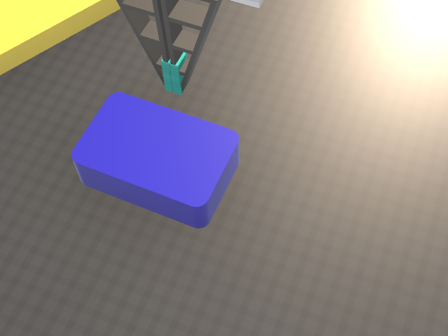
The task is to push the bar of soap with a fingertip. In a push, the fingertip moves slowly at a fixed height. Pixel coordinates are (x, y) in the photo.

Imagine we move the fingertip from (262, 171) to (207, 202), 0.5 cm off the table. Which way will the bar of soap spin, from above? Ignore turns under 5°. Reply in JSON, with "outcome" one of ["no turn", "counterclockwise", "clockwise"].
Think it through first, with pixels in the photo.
In the photo, it goes mostly left.
The center of mass is at (157, 158). Projected to the push's height, it's at (158, 164).
The push's line passes below the center of mass.
Pushing left, below the center of mass, turns it clockwise.
Answer: {"outcome": "clockwise"}
